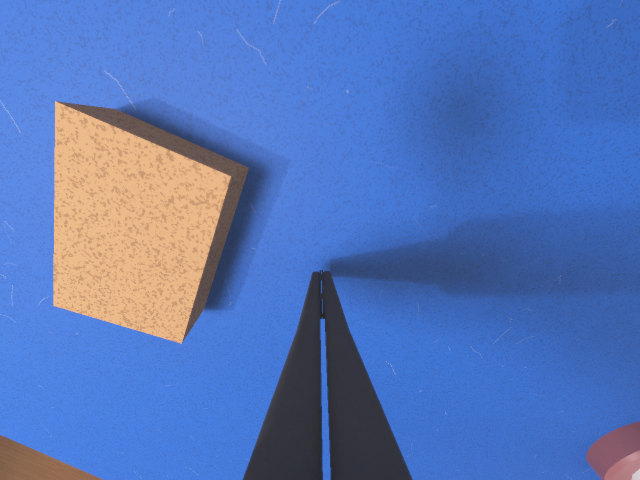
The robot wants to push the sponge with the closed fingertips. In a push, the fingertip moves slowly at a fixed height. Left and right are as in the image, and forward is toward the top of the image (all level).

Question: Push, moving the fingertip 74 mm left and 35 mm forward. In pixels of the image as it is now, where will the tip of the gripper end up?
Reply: [181, 223]

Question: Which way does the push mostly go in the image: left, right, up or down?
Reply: left

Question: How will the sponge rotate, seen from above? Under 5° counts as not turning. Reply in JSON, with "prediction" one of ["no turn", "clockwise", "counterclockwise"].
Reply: {"prediction": "counterclockwise"}

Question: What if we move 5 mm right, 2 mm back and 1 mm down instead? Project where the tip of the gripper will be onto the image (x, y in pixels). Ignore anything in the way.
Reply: [329, 281]

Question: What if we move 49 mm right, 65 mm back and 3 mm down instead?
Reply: [389, 353]
